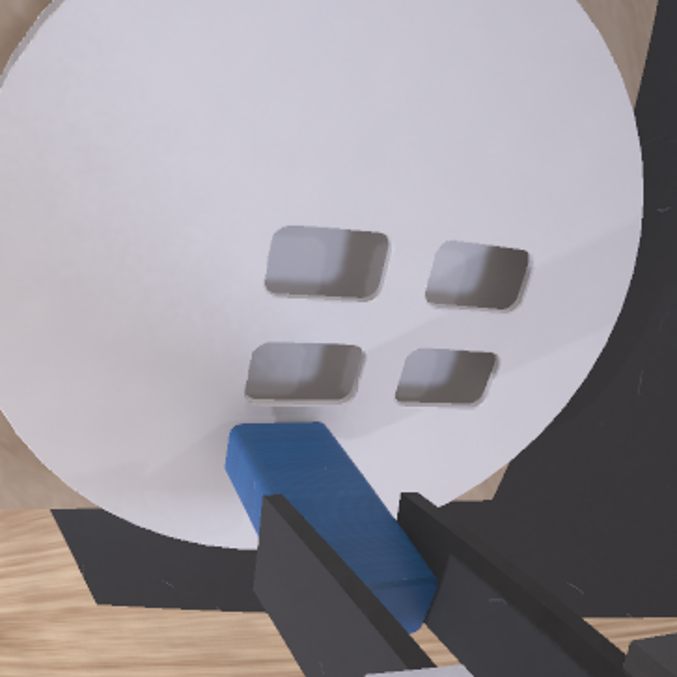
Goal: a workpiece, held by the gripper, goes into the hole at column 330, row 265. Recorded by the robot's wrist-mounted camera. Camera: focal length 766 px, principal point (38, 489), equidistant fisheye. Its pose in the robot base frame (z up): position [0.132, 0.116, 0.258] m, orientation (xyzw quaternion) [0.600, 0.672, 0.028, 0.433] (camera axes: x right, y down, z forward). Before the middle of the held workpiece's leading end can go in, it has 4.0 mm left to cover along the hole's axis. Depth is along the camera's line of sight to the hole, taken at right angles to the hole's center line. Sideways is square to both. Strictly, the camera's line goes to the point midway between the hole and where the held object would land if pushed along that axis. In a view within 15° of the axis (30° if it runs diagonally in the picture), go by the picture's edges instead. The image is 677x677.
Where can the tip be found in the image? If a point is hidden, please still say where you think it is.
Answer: (275, 446)

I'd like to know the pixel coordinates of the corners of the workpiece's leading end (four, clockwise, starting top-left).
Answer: (232, 425), (323, 423), (314, 467), (226, 470)

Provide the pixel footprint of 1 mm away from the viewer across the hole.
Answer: 3.4

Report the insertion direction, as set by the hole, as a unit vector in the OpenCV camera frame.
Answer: [-0.02, -0.67, 0.75]

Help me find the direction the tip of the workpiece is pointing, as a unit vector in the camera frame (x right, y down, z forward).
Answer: [-0.07, -0.55, 0.83]

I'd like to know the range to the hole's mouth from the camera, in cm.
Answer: 19.8 cm

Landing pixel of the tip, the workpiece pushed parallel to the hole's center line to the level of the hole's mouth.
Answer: (271, 438)

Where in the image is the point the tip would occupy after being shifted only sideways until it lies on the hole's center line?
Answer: (335, 272)

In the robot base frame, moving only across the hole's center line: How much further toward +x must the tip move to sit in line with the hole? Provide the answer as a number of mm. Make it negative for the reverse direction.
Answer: -54.0

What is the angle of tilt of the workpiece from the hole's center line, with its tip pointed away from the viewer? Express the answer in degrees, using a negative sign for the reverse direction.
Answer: 5

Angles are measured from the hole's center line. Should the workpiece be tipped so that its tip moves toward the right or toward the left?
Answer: Its tip should move toward the right.

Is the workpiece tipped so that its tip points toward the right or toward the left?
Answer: Its tip points toward the left.

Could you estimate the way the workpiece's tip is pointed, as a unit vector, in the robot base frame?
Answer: [0.07, -0.61, -0.79]

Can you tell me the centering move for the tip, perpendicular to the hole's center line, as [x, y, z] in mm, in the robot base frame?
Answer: [-54.0, 11.0, -3.3]

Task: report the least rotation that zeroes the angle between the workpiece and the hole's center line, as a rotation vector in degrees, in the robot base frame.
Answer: [4, 6, -5]

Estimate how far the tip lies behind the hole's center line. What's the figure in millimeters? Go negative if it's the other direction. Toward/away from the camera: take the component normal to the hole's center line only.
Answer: 41.4

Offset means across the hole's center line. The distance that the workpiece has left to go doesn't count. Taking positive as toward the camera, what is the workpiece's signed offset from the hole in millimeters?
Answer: -41.4 mm

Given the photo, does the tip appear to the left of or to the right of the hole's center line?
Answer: Left

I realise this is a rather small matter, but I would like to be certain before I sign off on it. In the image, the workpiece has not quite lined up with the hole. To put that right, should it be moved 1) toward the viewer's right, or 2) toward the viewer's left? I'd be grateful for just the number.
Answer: 1
